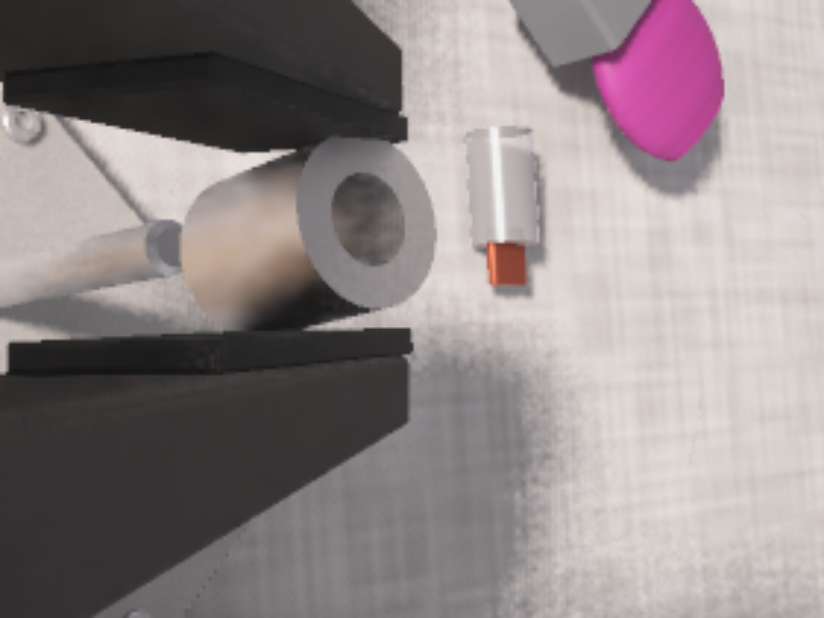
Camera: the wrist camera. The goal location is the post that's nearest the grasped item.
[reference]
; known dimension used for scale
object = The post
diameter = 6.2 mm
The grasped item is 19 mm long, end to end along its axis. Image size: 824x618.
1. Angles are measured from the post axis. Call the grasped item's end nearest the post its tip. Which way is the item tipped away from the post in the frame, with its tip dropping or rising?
dropping

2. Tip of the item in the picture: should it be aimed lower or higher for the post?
higher

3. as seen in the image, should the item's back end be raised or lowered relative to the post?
it should be lowered.

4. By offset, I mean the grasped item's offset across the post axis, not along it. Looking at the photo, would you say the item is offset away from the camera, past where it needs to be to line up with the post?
No

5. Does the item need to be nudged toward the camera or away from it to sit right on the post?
Away from it

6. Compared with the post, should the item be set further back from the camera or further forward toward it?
Further back

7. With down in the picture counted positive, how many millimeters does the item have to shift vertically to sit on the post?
-2.7 mm

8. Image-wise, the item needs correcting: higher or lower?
Higher
